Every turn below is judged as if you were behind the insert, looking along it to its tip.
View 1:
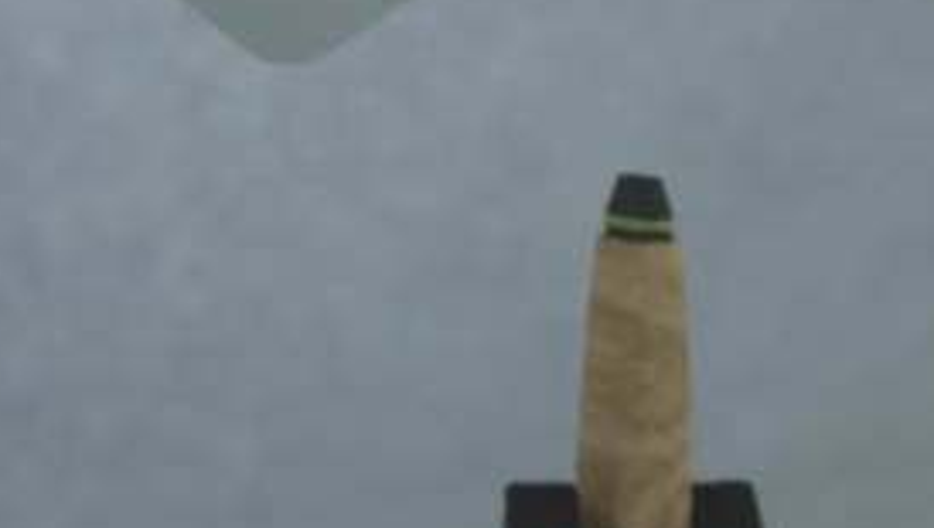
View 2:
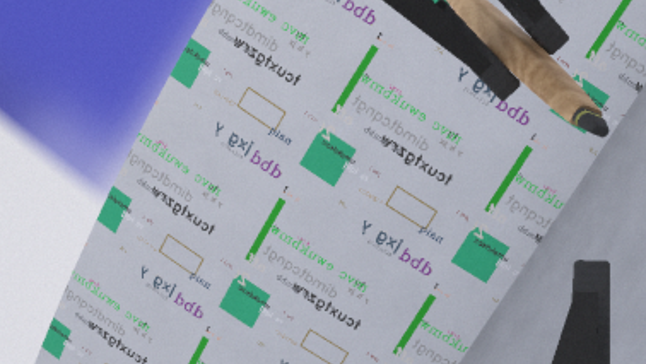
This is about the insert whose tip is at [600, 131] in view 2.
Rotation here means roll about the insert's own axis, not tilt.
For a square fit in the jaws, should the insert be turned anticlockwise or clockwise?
Anticlockwise

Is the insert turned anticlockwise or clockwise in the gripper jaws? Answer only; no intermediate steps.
Clockwise
